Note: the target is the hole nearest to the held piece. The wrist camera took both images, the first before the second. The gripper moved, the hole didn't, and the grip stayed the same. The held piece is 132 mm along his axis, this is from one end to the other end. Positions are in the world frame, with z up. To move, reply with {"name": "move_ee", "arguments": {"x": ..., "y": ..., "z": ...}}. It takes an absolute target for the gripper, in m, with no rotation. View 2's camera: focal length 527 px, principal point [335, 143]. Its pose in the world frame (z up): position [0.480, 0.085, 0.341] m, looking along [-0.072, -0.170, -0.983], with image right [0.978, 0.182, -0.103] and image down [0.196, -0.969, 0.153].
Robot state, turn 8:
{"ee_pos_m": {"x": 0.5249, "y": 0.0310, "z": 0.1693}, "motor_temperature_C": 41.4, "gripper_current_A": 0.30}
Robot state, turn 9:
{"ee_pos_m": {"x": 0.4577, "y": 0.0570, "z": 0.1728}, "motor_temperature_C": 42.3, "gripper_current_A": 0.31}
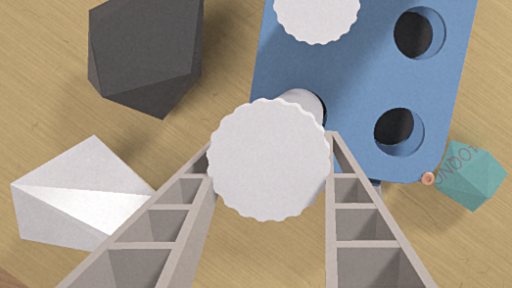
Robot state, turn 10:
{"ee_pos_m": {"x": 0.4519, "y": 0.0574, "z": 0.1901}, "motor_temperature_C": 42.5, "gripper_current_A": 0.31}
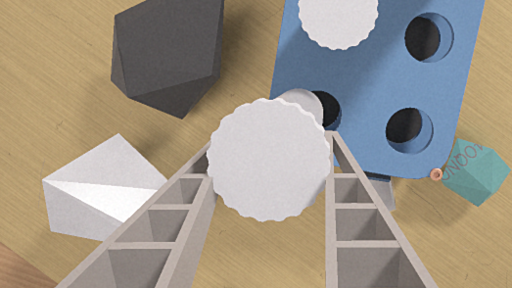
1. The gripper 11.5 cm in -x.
{"name": "move_ee", "arguments": {"x": 0.3369, "y": 0.0574, "z": 0.1901}}
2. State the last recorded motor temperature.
42.5 C
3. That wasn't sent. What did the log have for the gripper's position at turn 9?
{"x": 0.4577, "y": 0.0570, "z": 0.1728}
